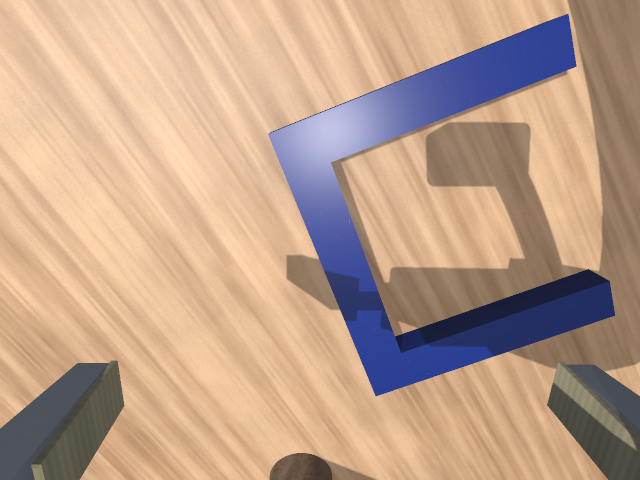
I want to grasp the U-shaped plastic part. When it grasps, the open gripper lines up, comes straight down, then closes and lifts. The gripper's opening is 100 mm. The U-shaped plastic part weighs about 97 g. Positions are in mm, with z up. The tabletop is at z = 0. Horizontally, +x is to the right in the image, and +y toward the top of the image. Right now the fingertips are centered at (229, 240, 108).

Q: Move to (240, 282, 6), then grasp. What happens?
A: It's held firmly, and lifts cleanly.

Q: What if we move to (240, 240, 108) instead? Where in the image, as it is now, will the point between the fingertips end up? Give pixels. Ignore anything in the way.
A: (389, 382)

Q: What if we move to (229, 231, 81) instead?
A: (333, 347)
